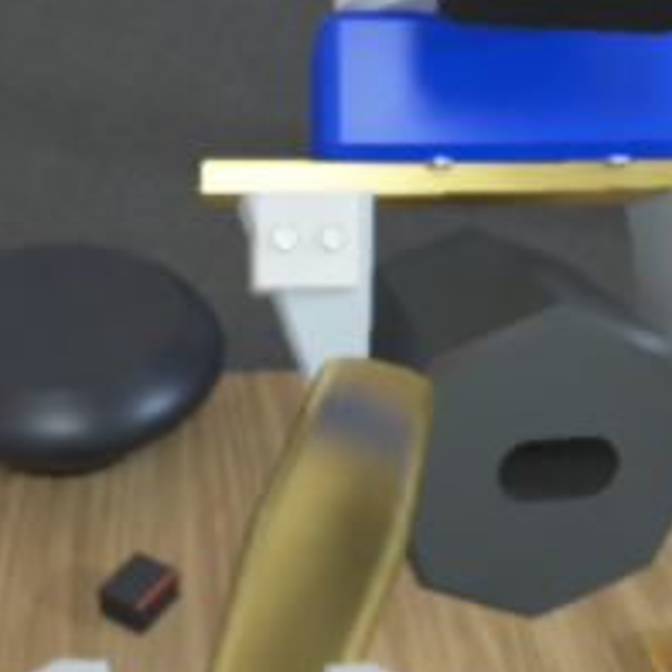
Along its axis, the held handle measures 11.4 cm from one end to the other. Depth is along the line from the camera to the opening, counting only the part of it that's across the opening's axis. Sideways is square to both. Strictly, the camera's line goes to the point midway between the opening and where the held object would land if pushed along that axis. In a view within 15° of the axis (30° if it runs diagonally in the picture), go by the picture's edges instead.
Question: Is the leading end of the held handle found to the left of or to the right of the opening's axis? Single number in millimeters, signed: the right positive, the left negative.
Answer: -15.1

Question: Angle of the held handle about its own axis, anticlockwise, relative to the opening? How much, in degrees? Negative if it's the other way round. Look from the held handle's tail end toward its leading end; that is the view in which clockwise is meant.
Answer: -10

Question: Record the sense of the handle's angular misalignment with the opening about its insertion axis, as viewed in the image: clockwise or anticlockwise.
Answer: clockwise

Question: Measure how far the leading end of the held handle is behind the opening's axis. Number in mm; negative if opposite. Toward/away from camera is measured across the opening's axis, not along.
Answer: -43.2

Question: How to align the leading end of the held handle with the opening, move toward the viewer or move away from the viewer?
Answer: away

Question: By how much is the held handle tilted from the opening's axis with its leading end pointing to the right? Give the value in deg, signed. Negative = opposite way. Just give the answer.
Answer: 15

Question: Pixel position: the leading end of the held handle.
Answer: (379, 373)

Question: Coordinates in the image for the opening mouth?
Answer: (559, 469)

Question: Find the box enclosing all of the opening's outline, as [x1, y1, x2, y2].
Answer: [497, 436, 618, 502]

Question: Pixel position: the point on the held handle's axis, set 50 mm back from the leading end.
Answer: (312, 583)

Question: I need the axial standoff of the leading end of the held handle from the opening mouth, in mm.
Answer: 28.2 mm

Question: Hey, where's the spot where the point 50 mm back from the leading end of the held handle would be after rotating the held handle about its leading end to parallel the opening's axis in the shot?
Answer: (455, 548)

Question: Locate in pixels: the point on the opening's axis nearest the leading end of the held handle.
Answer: (613, 543)

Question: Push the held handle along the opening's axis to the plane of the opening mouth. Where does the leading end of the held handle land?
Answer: (355, 316)
